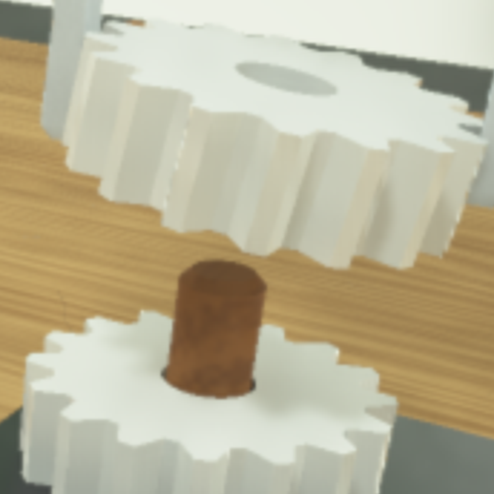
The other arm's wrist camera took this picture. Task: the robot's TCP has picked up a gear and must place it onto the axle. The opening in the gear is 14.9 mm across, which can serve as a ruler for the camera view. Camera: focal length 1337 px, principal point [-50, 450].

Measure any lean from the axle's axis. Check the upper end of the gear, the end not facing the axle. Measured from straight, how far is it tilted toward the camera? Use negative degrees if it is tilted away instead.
2.0°

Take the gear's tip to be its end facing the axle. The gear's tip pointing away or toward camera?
away

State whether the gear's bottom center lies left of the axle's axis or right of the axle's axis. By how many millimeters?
right, 2 mm

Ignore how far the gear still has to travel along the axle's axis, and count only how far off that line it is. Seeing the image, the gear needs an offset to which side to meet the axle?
The left

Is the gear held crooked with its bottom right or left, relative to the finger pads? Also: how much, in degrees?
left, 8.1°

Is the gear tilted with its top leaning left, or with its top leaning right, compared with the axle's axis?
right

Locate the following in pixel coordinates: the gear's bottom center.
[253, 185]

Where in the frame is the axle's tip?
[224, 270]

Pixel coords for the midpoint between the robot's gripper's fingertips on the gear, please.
[262, 169]

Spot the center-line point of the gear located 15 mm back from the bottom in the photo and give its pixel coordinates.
[283, 86]

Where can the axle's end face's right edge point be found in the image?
[256, 274]

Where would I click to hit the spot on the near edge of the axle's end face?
[222, 280]

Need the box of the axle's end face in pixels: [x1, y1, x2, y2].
[192, 259, 256, 281]

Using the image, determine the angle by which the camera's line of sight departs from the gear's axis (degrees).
73.4°

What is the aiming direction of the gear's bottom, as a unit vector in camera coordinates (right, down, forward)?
[-0.17, 0.85, 0.50]

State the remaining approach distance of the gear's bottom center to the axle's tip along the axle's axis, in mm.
13 mm

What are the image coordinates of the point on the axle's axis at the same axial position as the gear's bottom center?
[237, 184]

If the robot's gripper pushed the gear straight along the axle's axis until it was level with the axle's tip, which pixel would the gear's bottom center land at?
[240, 272]

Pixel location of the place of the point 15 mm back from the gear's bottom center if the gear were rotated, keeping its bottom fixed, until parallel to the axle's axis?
[269, 82]
